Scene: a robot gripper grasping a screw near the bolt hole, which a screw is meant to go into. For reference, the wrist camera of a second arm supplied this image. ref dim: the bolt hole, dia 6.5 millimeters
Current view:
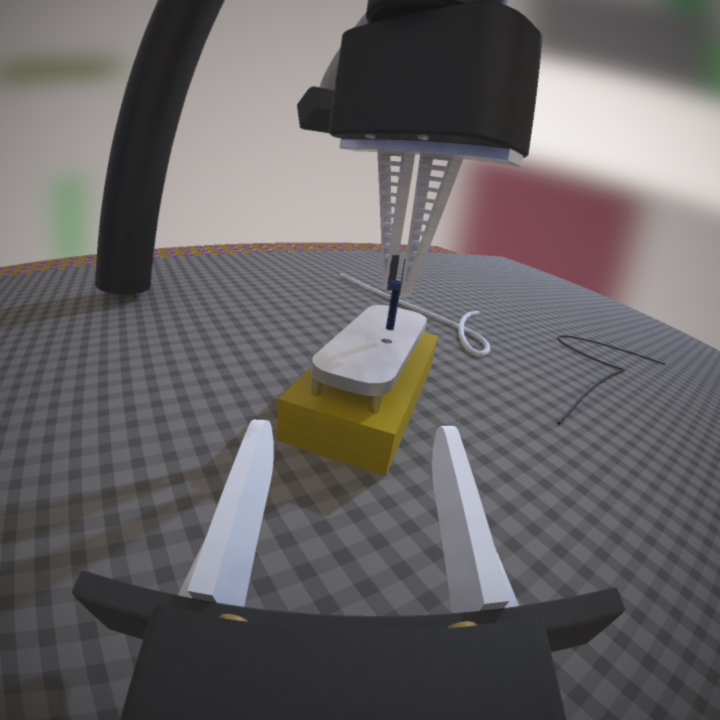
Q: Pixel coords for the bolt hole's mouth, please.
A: (386, 341)

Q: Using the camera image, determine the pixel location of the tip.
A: (389, 329)

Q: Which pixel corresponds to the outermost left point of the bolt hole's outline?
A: (380, 340)

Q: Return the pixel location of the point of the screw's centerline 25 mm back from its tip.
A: (396, 285)

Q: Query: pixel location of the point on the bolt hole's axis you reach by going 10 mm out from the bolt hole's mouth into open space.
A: (389, 324)

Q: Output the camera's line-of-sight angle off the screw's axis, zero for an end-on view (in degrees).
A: 70°

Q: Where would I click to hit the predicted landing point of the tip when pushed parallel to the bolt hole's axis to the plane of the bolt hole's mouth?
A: (387, 340)

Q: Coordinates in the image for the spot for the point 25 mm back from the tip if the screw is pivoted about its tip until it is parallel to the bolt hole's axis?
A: (396, 286)
